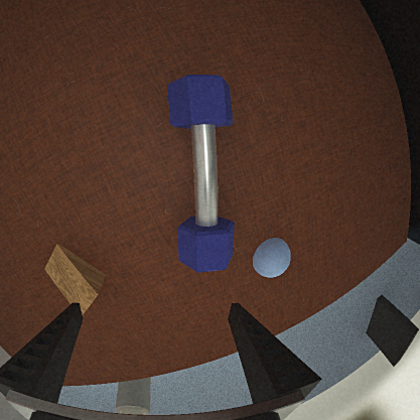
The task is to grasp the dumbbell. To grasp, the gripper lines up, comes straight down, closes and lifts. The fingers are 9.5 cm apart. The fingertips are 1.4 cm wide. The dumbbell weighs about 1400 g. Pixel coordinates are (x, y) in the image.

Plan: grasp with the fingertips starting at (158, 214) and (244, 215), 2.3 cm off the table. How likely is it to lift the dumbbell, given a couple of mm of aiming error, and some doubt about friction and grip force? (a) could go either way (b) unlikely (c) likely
a
